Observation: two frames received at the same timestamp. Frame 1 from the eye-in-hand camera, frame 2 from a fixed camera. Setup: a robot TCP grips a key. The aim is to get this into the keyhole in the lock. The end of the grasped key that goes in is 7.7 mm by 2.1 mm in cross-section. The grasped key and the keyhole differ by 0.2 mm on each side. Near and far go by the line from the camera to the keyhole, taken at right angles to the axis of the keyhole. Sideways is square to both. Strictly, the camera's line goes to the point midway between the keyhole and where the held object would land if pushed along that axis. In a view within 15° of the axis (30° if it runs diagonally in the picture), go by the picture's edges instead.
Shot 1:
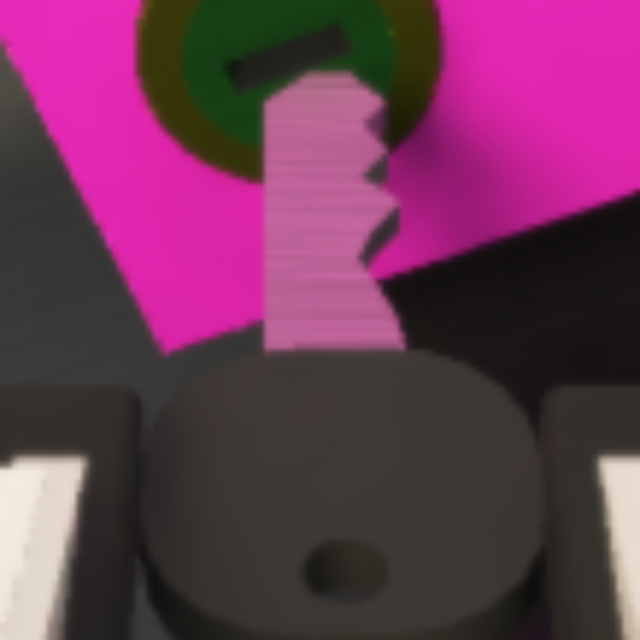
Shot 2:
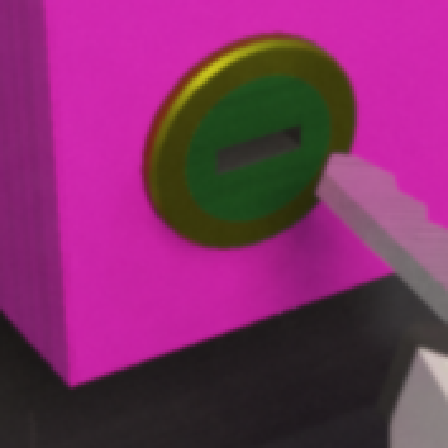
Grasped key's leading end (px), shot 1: (327, 87)
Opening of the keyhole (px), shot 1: (288, 58)
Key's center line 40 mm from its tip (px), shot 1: (345, 588)
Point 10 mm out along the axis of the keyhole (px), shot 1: (286, 147)
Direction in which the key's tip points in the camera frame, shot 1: [-0.03, -0.41, 0.91]
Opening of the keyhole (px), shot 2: (259, 148)
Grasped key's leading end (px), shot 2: (338, 166)
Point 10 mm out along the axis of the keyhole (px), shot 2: (322, 206)
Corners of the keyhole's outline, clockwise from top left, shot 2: (215, 149), (301, 123), (301, 148), (216, 174)
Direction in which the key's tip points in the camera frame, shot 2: [-0.62, -0.52, 0.59]
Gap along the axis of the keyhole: 7.2 mm
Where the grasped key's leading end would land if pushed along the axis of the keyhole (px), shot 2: (292, 125)
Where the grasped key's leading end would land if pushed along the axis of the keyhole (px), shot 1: (327, 25)

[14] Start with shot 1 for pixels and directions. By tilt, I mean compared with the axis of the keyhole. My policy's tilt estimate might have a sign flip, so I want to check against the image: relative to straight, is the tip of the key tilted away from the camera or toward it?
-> The tip is tilted toward the camera.

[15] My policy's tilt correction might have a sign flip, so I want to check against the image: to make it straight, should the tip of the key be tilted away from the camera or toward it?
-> The tip should be tilted away from the camera.

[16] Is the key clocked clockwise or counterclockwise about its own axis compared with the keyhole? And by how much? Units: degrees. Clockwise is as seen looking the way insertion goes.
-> Clockwise, 21.9°

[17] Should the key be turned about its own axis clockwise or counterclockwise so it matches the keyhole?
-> Counterclockwise

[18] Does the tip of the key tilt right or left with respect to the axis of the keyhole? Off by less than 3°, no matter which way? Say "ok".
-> ok

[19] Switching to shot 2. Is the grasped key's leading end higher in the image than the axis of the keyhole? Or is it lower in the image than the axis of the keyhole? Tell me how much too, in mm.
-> Higher, 3.3 mm
